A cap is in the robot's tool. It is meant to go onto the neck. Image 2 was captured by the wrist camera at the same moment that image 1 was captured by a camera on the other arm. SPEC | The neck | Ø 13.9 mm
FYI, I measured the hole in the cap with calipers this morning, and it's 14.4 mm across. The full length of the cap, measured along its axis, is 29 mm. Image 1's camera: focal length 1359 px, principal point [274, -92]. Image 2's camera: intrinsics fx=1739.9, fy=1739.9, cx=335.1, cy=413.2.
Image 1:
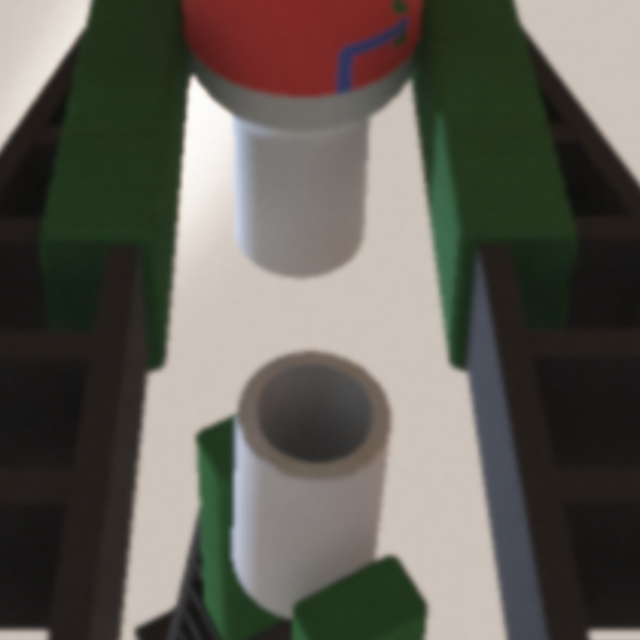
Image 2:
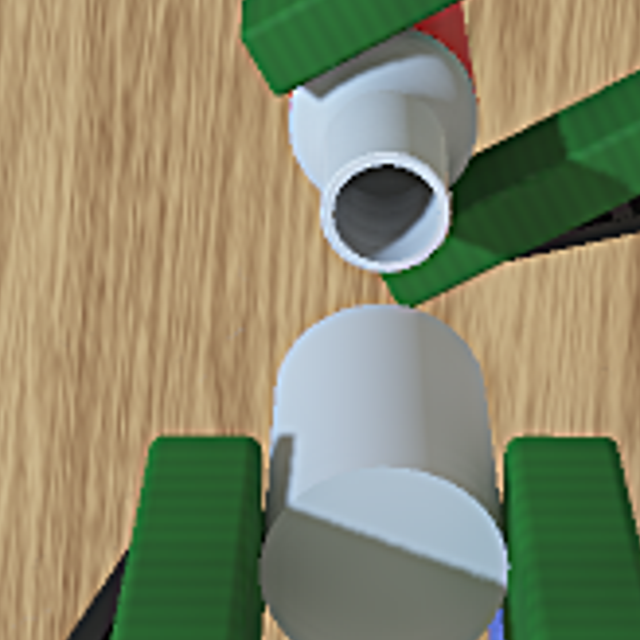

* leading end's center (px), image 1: [314, 411]
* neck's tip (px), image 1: [299, 230]
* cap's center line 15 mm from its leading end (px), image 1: [308, 488]
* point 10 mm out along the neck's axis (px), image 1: [299, 293]
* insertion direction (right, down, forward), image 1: [0.00, -0.84, -0.55]
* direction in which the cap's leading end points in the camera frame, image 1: [0.03, -0.85, -0.53]
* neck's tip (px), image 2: [386, 214]
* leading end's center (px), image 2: [380, 397]
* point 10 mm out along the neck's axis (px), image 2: [387, 255]
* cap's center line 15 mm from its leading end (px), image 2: [382, 482]
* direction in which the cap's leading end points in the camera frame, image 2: [0.01, -0.48, 0.88]
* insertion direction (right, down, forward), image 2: [0.01, -0.52, 0.86]
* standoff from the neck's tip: 33.5 mm
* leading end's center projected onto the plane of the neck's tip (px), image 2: [377, 238]
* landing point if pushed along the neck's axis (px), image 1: [318, 215]
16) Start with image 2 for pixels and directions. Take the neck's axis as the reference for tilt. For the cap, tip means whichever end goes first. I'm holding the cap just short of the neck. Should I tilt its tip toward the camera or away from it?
Toward the camera.
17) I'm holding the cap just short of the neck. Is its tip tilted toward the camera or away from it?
Away from the camera.
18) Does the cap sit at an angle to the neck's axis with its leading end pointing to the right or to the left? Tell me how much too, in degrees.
0°
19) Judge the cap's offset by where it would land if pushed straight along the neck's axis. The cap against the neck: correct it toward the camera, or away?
toward the camera
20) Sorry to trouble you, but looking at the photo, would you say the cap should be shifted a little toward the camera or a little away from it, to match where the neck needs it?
toward
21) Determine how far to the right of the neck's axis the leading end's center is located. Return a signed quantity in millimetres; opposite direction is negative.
-1.0
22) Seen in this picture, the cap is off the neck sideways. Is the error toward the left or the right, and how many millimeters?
Toward the left, 1.0 mm
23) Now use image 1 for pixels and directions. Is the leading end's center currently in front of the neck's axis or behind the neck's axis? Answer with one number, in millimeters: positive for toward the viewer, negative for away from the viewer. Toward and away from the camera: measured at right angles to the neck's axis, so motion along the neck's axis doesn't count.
-2.2
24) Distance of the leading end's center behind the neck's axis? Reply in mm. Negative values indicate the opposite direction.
2.2
